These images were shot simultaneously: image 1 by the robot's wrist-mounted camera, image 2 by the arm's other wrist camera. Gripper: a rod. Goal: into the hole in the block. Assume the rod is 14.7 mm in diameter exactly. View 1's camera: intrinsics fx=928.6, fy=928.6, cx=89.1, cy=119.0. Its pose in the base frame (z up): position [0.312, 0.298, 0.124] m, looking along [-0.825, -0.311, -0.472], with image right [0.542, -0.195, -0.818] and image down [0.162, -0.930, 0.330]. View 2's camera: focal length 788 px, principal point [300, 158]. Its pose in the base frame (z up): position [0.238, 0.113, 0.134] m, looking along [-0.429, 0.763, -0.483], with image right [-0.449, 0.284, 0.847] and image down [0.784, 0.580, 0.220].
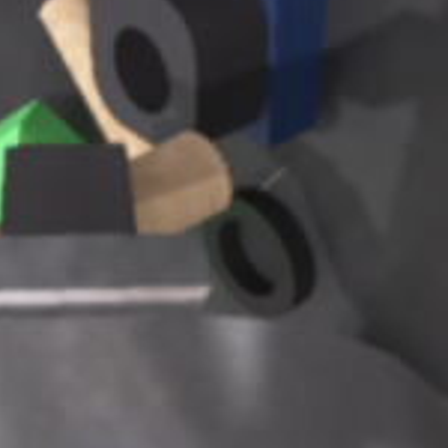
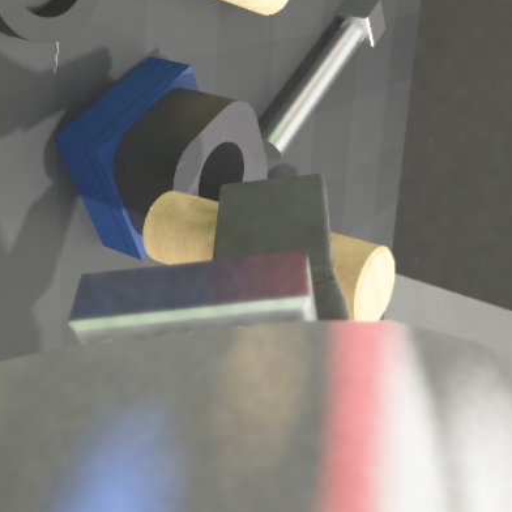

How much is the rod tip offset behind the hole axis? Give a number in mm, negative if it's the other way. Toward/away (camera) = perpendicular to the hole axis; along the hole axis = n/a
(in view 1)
-13.7
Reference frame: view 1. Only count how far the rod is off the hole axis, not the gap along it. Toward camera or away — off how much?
13.7 mm toward the camera.
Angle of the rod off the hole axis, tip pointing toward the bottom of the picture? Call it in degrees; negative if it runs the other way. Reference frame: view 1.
-1
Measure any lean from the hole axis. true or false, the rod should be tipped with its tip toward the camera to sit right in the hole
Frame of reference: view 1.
false
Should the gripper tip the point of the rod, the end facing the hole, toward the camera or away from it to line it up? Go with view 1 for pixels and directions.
Away from it
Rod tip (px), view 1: [205, 170]
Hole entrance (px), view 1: [140, 71]
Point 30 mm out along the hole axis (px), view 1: [3, 124]
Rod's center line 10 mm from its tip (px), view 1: [159, 193]
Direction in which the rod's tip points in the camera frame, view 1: [0.82, -0.36, 0.44]
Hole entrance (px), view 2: [222, 178]
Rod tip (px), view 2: [165, 225]
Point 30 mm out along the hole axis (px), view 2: [334, 210]
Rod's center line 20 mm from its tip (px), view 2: [243, 248]
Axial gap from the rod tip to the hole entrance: 4.4 mm
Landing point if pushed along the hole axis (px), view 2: [148, 219]
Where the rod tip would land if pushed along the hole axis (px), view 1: [224, 161]
